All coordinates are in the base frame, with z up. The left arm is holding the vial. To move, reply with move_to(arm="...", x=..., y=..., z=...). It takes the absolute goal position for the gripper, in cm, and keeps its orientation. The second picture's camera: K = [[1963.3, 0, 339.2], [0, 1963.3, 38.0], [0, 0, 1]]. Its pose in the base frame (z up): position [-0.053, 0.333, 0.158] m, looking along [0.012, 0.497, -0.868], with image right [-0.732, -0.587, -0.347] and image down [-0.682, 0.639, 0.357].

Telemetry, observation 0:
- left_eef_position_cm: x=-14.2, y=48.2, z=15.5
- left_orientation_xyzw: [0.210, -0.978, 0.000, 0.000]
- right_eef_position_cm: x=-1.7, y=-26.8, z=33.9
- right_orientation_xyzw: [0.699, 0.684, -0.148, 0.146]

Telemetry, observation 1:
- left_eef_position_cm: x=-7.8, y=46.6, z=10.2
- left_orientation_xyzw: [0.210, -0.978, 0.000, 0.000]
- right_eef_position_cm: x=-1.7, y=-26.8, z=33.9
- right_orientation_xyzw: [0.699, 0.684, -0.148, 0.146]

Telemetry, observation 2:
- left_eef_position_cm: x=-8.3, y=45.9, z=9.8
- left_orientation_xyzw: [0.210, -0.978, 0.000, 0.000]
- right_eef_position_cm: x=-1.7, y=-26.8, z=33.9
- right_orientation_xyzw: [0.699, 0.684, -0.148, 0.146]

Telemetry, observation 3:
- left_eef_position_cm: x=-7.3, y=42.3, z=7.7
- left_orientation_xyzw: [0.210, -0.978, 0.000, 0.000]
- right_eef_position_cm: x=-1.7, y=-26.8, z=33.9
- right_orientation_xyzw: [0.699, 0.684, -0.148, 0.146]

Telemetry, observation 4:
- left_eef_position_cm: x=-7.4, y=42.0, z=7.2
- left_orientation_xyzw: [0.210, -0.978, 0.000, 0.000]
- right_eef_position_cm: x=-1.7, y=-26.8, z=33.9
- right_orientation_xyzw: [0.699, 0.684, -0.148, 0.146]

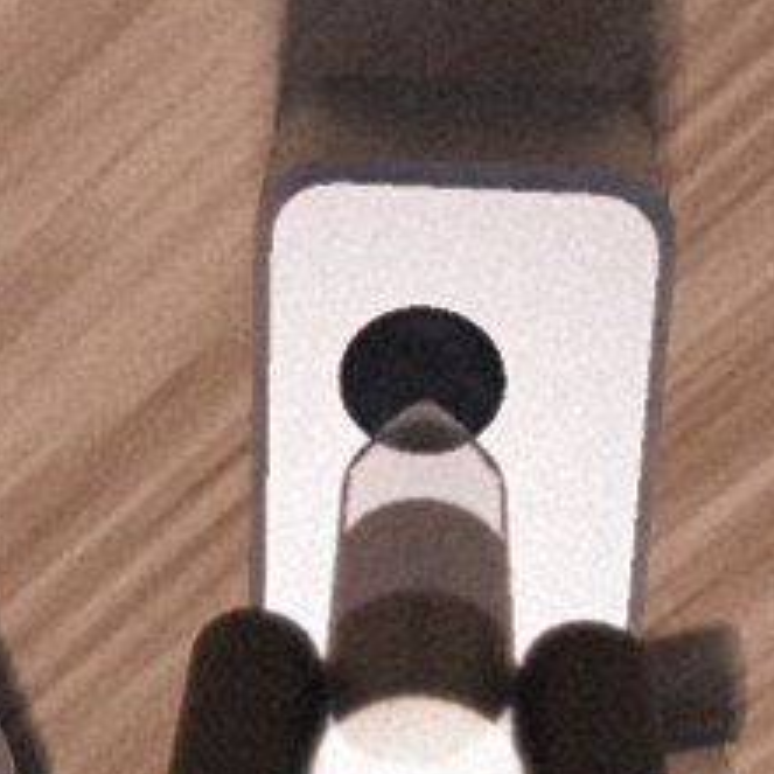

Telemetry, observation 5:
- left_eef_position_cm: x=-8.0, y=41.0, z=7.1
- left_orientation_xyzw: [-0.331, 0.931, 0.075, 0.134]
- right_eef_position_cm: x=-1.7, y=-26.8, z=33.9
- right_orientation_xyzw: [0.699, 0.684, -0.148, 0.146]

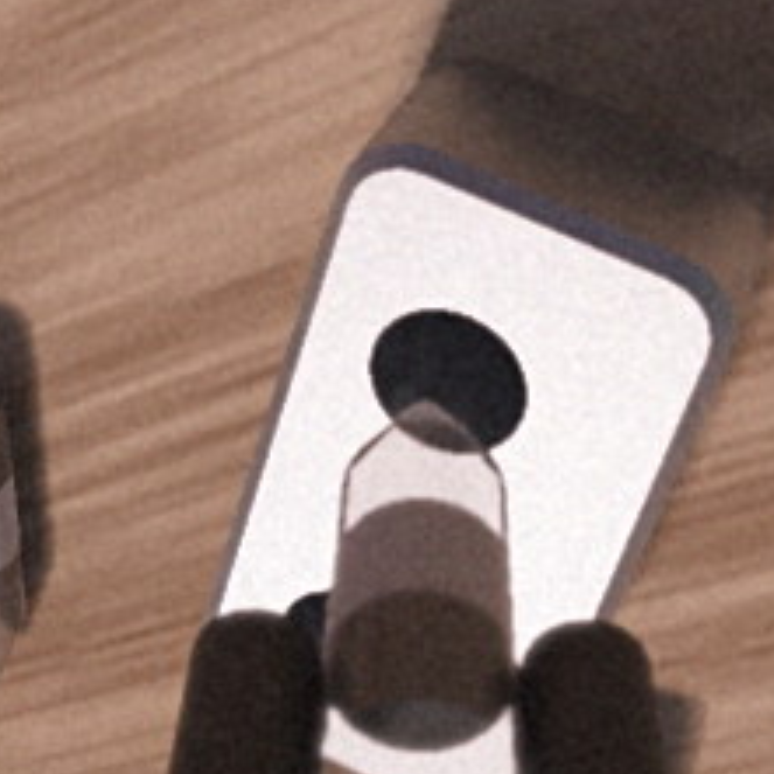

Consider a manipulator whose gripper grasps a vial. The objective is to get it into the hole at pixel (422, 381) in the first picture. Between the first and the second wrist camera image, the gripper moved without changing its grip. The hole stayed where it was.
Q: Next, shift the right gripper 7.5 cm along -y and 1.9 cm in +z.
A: move_to(arm="right", x=-1.7, y=-34.3, z=35.8)
